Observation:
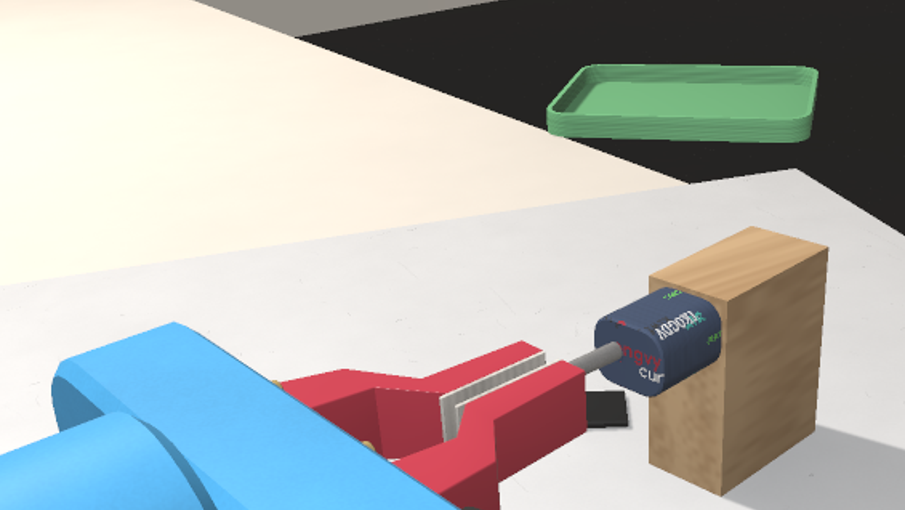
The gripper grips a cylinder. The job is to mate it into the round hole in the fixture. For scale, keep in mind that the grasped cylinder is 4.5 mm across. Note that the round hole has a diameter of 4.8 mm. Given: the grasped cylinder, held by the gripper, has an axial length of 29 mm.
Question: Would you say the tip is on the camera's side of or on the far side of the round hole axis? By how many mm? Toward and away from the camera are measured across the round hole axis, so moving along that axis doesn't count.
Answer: 3.9 mm to the camera's side
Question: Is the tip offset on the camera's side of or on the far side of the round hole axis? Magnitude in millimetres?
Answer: 3.9 mm to the camera's side
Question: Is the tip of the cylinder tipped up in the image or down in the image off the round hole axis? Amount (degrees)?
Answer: 2 deg down
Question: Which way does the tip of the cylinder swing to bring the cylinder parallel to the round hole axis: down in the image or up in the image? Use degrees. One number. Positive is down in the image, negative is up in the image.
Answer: -2
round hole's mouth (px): (616, 353)
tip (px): (615, 350)
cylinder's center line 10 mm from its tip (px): (585, 364)
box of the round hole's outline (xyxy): [608, 344, 623, 362]
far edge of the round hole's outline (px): (610, 356)
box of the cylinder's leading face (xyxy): [609, 341, 622, 359]
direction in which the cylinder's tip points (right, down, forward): [0.76, -0.34, 0.55]
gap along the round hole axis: 3.1 mm
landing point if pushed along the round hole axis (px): (624, 346)
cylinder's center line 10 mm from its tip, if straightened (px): (587, 365)
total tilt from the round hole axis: 4 deg
